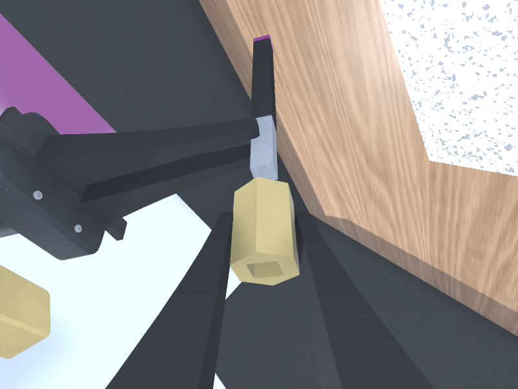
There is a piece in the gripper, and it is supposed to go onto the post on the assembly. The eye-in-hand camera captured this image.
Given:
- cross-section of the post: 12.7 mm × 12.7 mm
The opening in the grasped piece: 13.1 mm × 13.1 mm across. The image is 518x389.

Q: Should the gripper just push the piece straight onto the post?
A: Yes. It's lined up and straight, so push it straight on.
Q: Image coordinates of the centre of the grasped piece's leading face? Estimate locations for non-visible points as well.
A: (264, 197)
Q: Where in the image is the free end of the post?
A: (264, 173)
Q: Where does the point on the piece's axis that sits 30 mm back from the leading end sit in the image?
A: (265, 249)
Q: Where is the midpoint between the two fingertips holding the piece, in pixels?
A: (264, 221)
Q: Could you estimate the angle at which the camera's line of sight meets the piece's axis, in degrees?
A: 50 deg
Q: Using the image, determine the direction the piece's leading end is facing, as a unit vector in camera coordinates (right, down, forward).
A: [0.00, -0.76, 0.65]
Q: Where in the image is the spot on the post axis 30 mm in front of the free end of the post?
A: (264, 219)
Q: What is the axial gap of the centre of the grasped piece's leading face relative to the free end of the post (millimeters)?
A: 16.3 mm
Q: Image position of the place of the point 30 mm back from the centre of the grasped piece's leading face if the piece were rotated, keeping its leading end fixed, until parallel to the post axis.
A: (264, 249)
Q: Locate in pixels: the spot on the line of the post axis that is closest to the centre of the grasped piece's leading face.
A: (264, 196)
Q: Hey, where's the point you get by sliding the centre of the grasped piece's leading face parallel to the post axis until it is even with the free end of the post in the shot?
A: (264, 173)
